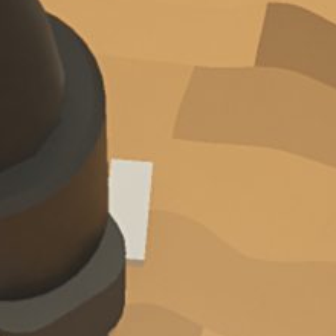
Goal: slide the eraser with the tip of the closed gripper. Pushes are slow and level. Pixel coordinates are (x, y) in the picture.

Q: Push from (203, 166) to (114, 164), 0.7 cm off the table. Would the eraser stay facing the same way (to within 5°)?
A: No
